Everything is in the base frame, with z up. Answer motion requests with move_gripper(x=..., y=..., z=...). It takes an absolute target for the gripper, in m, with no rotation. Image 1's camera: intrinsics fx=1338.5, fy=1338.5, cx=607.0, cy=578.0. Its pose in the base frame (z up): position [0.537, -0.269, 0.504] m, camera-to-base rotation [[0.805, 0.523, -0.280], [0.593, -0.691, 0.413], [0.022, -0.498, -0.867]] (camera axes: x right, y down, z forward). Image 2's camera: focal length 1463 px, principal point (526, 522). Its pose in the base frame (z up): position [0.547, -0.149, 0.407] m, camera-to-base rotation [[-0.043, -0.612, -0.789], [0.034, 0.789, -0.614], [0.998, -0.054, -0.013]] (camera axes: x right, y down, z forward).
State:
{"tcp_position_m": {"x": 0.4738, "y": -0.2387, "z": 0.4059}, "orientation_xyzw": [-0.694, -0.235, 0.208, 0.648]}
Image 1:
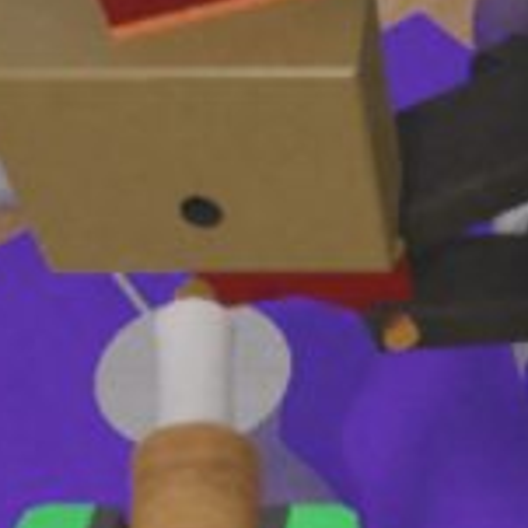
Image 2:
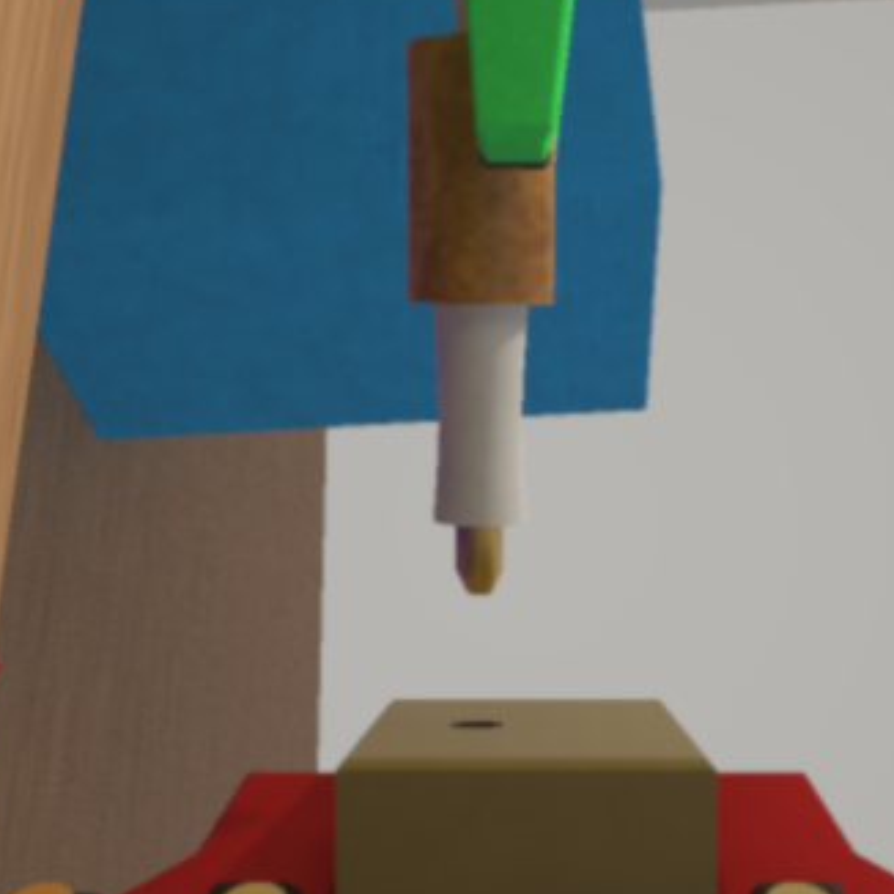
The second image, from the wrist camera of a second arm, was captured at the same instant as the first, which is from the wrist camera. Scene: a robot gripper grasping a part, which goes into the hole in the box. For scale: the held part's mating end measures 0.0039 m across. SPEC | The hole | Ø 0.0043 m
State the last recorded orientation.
[-0.694, -0.235, 0.208, 0.648]
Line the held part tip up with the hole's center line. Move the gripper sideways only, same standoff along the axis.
move_gripper(x=0.4730, y=-0.2394, z=0.4056)
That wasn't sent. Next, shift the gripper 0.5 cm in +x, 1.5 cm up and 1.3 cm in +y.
move_gripper(x=0.4788, y=-0.2257, z=0.4209)
